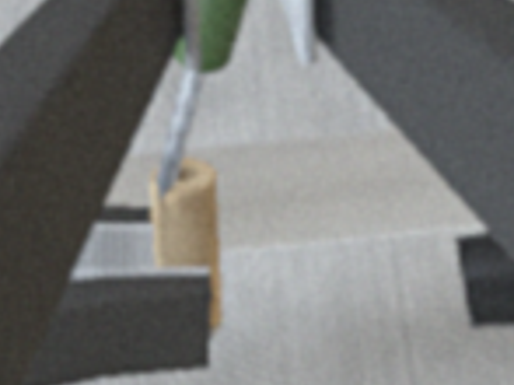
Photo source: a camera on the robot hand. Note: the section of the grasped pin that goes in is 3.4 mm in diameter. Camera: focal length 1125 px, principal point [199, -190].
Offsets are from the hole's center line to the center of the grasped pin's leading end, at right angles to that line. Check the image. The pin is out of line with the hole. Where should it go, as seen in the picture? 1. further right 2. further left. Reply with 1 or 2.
1
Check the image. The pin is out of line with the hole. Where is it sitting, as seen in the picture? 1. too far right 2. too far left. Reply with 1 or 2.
2
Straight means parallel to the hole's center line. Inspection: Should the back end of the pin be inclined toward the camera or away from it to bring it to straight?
The back end should be inclined 28° away from the camera.
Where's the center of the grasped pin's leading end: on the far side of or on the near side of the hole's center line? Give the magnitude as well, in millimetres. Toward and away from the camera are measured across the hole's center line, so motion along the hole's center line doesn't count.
near side, 9.5 mm
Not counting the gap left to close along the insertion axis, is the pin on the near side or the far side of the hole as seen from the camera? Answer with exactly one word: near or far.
near
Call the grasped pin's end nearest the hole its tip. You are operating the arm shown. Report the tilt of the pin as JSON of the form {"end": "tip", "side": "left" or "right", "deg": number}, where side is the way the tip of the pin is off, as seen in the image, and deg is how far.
{"end": "tip", "side": "left", "deg": 11}
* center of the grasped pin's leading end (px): [161, 197]
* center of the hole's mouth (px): [183, 173]
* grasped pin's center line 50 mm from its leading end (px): [213, 5]
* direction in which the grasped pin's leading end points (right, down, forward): [-0.17, 0.76, 0.63]
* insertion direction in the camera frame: [0.05, 0.98, 0.21]
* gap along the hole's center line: 1.3 mm
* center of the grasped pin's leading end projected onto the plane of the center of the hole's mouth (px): [161, 204]
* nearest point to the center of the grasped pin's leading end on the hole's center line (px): [182, 167]
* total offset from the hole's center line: 10.3 mm
